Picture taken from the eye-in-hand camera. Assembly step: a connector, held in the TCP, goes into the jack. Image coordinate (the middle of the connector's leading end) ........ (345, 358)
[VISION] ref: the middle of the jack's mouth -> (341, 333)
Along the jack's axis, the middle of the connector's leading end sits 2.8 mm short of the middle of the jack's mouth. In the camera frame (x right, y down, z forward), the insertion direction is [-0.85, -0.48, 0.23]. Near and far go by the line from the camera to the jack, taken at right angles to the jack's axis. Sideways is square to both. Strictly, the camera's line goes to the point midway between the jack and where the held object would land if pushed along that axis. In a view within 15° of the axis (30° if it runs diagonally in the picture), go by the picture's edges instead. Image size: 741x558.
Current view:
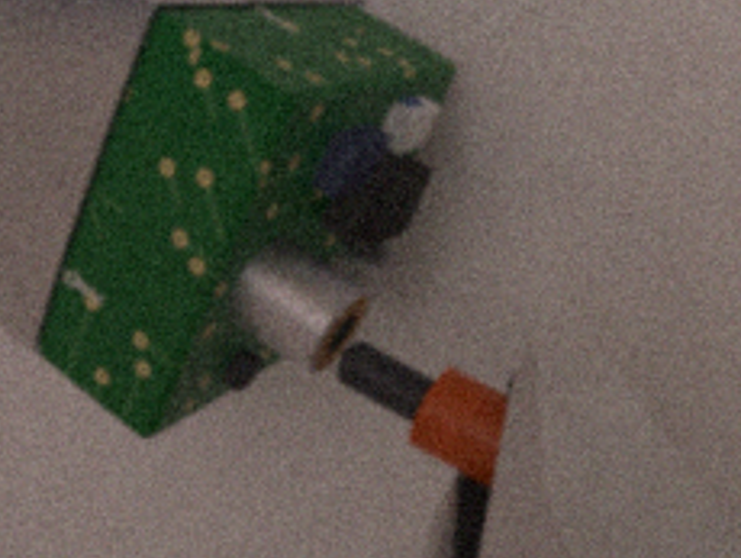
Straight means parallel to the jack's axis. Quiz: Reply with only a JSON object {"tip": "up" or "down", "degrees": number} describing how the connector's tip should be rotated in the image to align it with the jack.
{"tip": "up", "degrees": 4}

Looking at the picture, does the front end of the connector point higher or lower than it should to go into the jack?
lower

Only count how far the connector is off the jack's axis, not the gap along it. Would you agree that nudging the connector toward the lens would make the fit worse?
Yes
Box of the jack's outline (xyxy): [326, 312, 356, 354]
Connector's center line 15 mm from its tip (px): (462, 422)
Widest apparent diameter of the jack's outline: 50 px
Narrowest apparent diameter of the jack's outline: 12 px
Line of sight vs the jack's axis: 76 degrees
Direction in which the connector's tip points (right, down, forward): [-0.88, -0.40, 0.25]
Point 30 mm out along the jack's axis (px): (563, 474)
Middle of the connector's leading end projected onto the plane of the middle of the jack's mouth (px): (325, 345)
